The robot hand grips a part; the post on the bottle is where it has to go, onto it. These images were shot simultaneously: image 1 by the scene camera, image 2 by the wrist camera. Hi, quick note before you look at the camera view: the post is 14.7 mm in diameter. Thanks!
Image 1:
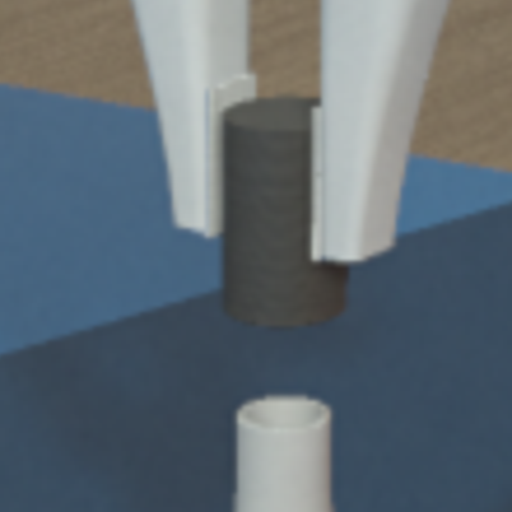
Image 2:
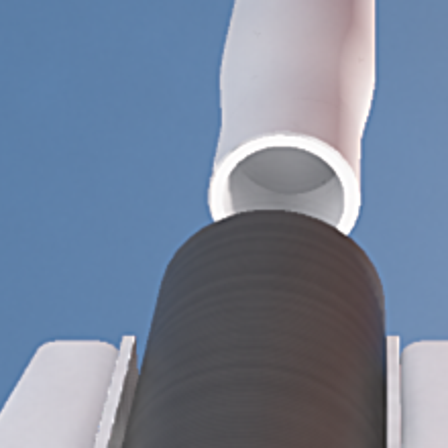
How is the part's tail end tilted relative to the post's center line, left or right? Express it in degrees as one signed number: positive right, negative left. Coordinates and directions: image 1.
0
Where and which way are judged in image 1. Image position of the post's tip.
(283, 413)
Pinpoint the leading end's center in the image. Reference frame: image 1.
(284, 307)
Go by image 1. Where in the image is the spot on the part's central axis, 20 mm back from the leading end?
(285, 184)
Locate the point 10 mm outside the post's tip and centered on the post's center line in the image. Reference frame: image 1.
(284, 352)
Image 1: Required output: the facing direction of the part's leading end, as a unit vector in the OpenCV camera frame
[-0.04, 0.98, 0.20]
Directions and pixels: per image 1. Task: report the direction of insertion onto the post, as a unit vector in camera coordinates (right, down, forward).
[-0.04, 0.98, 0.20]
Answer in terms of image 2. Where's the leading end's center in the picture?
(272, 305)
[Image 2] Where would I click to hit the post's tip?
(283, 199)
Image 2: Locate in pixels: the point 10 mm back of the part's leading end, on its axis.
(264, 379)
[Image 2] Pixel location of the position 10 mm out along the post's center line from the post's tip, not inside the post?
(277, 257)
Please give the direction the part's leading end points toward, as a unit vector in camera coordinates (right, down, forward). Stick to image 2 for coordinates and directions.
[0.00, -0.37, 0.93]
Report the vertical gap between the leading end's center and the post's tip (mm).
17.5
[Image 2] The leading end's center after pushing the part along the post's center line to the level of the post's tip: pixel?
(284, 199)
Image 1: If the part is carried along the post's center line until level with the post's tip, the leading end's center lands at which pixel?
(284, 413)
